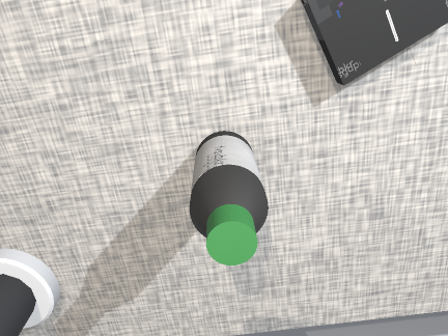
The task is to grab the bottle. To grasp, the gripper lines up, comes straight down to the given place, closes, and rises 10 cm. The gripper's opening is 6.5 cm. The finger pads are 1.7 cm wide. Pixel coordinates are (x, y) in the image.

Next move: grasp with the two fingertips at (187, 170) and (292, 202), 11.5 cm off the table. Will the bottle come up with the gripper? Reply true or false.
false
